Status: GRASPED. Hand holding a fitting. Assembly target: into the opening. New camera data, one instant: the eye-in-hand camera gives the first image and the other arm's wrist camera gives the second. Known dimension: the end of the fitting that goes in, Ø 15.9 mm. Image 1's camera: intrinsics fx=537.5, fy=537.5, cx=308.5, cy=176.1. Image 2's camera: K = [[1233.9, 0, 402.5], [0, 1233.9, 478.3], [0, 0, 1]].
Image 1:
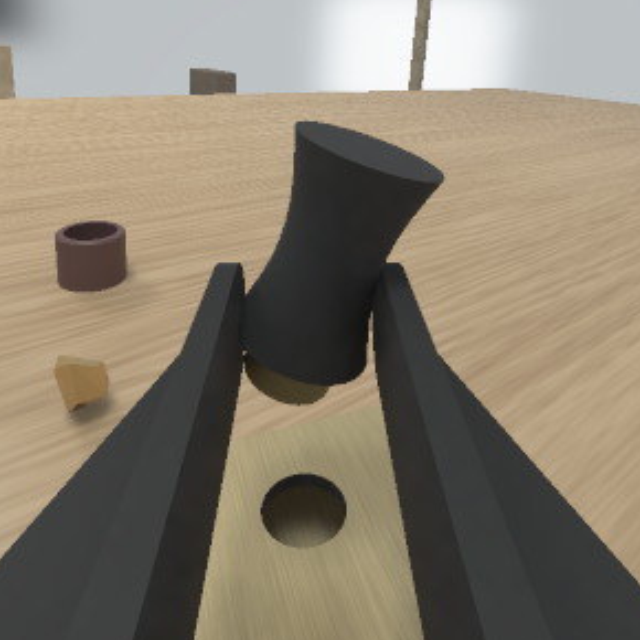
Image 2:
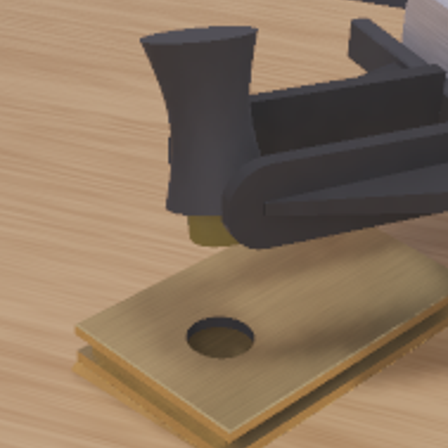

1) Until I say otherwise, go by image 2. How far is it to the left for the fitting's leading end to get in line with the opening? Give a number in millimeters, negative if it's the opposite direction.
1

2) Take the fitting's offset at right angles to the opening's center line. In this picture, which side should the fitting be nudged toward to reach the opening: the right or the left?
It should be nudged toward the left.

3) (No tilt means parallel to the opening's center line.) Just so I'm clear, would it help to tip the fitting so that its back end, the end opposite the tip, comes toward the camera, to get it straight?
Yes

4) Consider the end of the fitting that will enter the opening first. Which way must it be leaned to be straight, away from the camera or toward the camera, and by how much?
Away from the camera, 17.7°

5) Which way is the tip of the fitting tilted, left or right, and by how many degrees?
Right, 8.2 degrees

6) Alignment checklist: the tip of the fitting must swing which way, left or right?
left

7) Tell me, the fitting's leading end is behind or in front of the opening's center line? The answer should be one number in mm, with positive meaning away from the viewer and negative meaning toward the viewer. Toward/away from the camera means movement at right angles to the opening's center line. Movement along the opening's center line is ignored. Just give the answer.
-2
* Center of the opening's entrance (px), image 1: (303, 508)
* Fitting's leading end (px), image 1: (285, 373)
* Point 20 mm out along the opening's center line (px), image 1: (301, 419)
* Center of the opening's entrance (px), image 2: (220, 337)
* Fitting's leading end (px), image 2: (226, 237)
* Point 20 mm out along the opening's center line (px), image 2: (221, 267)
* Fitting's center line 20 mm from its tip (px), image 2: (213, 145)
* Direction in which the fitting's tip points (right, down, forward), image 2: [0.07, 0.89, 0.45]
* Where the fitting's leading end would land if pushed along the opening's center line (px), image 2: (224, 343)
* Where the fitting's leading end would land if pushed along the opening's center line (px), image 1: (290, 507)

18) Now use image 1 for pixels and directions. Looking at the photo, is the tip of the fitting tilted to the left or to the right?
To the left.

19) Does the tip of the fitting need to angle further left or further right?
Further right
